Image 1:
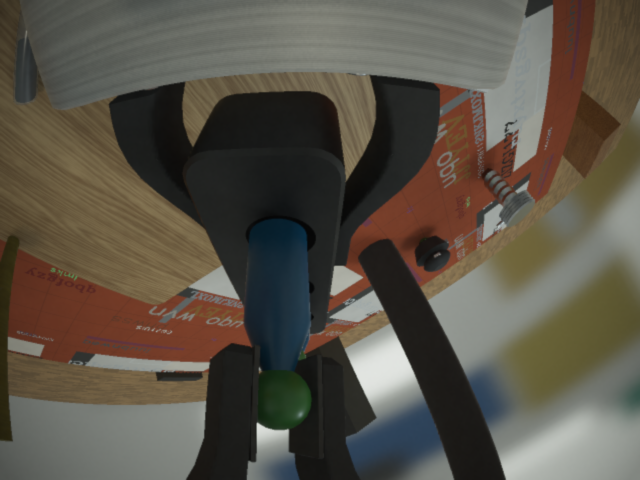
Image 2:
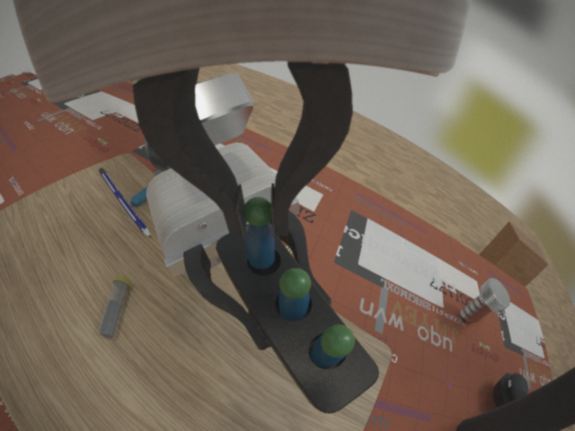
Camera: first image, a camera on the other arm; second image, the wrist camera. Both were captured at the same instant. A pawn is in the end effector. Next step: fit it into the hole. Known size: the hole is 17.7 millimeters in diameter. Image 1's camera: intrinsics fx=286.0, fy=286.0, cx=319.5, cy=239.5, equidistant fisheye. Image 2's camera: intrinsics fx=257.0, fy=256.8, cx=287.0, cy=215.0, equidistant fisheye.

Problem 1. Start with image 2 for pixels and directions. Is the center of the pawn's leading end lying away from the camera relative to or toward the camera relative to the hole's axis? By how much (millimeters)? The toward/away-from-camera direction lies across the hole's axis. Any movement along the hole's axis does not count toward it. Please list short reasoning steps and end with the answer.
Image 2: leading end at [261, 257], hole at [264, 260]
Image 1: leading end at [278, 235], hole at [280, 238]
Let g be the gap along the axis, d the offset away from image 2's camera, and s the offset to the right in image 2
s ≈ -1.1 mm
In image 2 it looks 1.7 mm out along the axis: 0.48 g + 0.88 d + 0.01 s = 1.7
In image 1 it looks -0.7 mm out along the axis: 0.81 g - 0.56 d + 0.14 s = -0.7
Solving: g = 0.5 mm, d = 1.7 mm
Final answer: 1.7 mm away
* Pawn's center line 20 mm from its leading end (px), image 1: [277, 313]
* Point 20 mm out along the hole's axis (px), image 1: [275, 314]
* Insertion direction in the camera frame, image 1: [-0.02, -0.81, 0.58]
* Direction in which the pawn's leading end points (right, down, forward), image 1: [-0.06, -0.82, 0.57]
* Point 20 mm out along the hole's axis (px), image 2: [260, 240]
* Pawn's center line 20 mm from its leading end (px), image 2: [259, 236]
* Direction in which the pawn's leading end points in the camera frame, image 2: [-0.04, 0.64, 0.77]
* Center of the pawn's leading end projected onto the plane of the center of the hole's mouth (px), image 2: [261, 258]
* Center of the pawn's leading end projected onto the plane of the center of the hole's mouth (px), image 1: [278, 233]
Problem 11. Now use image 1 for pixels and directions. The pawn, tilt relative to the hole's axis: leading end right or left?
Left
